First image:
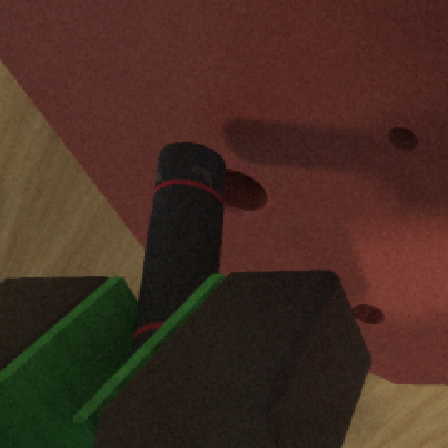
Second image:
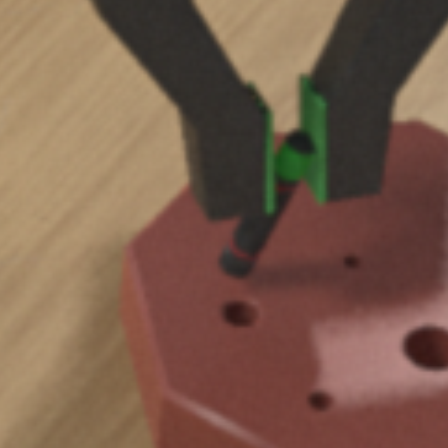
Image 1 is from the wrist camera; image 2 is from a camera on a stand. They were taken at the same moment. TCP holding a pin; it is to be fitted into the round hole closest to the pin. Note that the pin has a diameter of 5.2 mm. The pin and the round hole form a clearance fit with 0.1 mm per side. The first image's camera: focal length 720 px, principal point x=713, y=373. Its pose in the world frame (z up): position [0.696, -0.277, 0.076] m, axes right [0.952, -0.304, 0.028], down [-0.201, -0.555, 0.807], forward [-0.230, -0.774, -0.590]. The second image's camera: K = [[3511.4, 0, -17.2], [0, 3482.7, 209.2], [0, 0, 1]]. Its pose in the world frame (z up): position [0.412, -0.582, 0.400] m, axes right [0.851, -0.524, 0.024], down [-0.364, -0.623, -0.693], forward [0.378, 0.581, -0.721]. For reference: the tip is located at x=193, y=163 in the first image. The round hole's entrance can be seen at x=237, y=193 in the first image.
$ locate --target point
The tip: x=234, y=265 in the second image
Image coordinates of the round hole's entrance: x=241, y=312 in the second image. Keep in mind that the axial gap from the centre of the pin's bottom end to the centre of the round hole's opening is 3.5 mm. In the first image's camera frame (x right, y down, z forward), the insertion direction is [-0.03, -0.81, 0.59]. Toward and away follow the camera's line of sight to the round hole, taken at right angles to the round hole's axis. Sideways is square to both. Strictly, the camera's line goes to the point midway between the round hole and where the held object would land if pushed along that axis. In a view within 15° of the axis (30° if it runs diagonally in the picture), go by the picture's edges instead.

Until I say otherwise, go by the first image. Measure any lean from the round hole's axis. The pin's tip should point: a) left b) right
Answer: b
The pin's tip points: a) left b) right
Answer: a
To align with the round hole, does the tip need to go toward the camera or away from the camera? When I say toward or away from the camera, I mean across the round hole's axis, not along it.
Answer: away
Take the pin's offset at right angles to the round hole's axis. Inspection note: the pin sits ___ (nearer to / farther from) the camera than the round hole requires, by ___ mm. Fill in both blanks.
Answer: Nearer to, 5 mm
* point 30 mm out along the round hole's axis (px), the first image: x=99, y=444
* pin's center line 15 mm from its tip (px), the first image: x=179, y=288
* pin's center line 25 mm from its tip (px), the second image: x=293, y=157
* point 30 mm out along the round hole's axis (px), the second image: x=257, y=171
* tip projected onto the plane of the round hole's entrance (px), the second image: x=233, y=281
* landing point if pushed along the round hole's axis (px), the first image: x=208, y=140
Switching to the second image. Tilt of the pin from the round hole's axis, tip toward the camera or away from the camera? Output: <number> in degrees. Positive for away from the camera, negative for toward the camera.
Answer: 0
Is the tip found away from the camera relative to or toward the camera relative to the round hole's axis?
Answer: away
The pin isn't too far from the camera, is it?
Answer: Yes, it is.
